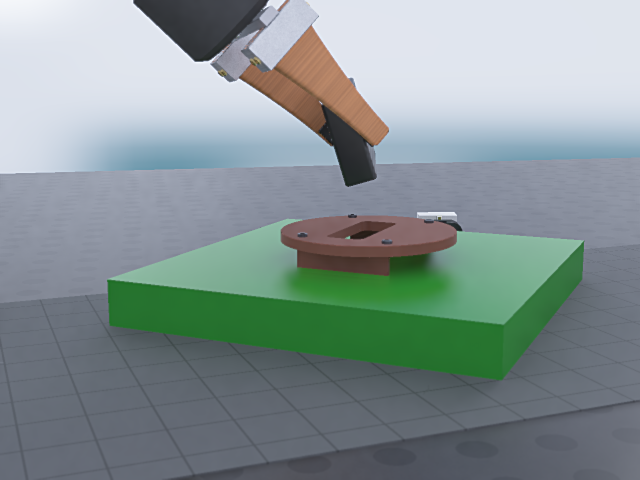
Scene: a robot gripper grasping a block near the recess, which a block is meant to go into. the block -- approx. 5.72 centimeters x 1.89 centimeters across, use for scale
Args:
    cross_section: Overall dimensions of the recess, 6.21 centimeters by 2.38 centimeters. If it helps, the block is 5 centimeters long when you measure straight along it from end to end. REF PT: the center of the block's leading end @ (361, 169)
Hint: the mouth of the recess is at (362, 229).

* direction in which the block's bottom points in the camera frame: [0.29, 0.90, 0.33]
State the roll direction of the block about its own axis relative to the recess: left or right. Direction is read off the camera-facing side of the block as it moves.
right
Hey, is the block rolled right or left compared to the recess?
right
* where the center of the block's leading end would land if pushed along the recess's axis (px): (361, 229)
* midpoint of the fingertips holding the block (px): (359, 139)
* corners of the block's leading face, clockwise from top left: (347, 160), (374, 153), (376, 179), (347, 187)
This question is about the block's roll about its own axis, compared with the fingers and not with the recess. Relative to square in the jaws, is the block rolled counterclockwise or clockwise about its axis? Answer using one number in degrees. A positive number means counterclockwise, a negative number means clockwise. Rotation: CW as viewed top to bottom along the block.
-25
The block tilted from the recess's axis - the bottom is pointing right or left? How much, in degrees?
right, 16°
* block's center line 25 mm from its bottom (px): (349, 130)
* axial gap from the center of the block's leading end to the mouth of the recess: 36.8 mm
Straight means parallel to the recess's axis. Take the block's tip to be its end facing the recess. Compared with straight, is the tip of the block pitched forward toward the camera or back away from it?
The tip is pitched back away from the camera.
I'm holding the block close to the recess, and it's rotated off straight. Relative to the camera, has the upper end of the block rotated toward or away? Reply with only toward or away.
toward
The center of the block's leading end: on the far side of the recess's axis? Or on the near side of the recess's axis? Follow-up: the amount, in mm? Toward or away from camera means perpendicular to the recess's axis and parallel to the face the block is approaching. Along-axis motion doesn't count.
Unclear from this view: somewhere between 7.0 mm to the near side and 8.0 mm to the far side. I'd look again from closer, or from another side.
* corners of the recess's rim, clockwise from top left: (324, 236), (363, 220), (398, 223), (361, 239)
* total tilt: 19°
